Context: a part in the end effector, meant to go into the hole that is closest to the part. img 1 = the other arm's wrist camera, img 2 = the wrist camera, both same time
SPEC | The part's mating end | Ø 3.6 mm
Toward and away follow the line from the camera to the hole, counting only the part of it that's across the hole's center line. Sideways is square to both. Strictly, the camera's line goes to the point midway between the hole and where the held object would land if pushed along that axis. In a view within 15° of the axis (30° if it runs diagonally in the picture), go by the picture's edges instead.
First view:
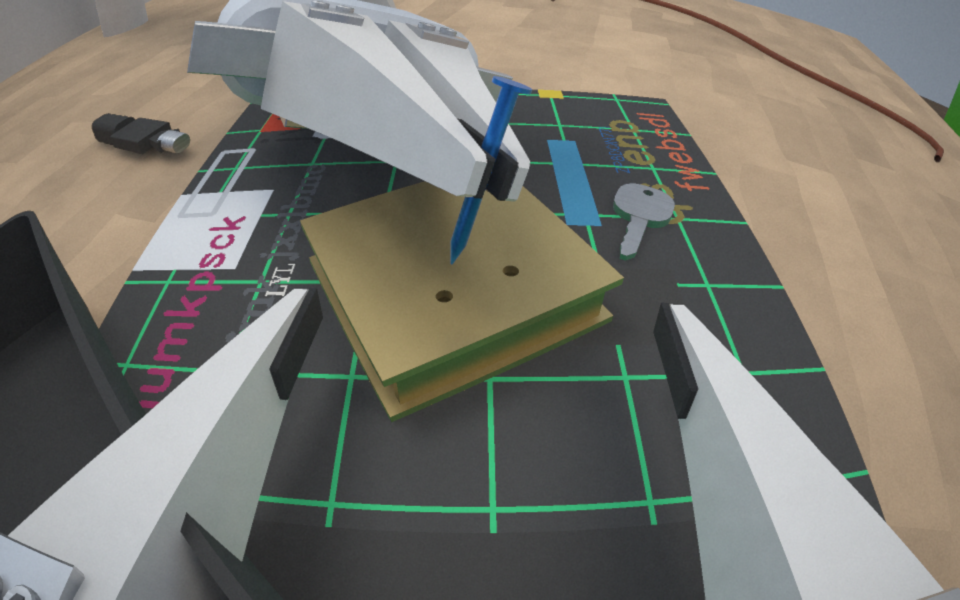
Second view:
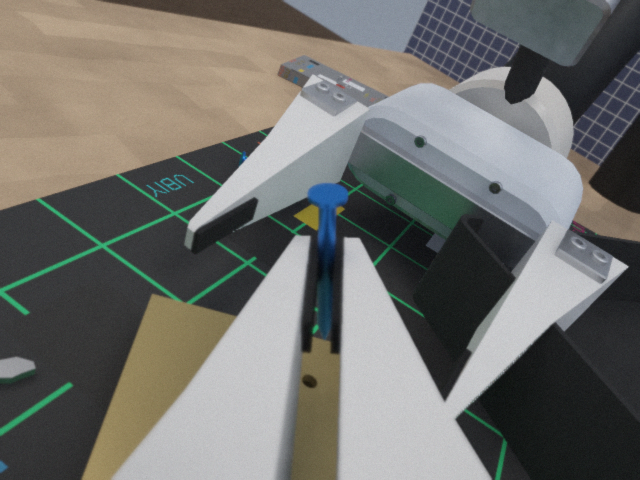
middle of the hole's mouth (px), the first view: (444, 296)
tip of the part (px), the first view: (451, 263)
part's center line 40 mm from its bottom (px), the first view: (510, 89)
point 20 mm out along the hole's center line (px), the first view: (441, 229)
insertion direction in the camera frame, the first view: [-0.02, 0.70, 0.71]
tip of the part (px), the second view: (324, 339)
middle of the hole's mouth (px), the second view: (309, 381)
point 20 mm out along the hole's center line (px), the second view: (340, 325)
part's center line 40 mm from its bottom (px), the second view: (327, 199)
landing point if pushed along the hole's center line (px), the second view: (306, 371)
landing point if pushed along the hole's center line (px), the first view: (452, 302)
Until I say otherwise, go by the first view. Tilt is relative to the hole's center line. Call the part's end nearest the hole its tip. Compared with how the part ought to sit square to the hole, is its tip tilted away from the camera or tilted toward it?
Toward it
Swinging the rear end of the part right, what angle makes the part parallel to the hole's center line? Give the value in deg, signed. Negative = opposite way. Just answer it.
-17
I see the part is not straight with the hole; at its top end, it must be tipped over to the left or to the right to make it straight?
It must be tipped to the left.
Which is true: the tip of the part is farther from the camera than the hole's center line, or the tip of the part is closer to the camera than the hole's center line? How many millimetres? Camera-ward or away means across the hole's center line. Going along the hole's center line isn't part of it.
closer, 2.2 mm
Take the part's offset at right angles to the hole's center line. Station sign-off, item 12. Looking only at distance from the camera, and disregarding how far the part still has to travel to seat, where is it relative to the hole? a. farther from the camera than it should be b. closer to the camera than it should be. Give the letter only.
b
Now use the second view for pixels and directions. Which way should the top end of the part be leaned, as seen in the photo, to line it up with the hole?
Right
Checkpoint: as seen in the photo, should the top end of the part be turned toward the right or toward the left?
right
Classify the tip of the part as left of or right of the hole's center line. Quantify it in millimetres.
left, 1.8 mm
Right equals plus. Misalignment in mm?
-1.8 mm
